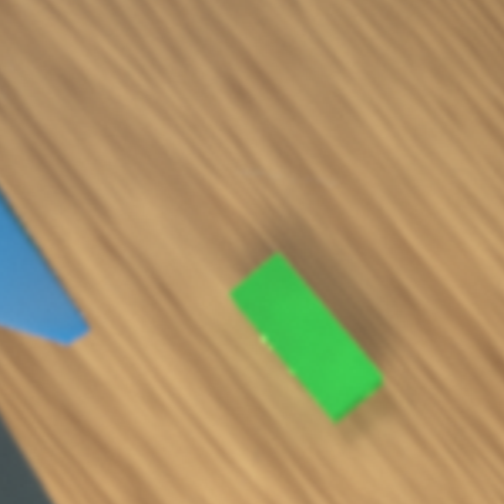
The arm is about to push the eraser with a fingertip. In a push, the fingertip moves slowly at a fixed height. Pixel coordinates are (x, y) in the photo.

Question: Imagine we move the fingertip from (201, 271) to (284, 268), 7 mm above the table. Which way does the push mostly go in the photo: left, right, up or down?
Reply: right

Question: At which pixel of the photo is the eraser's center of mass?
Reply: (307, 339)

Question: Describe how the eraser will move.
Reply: It slides, and turns clockwise by about 20° (seen from above).
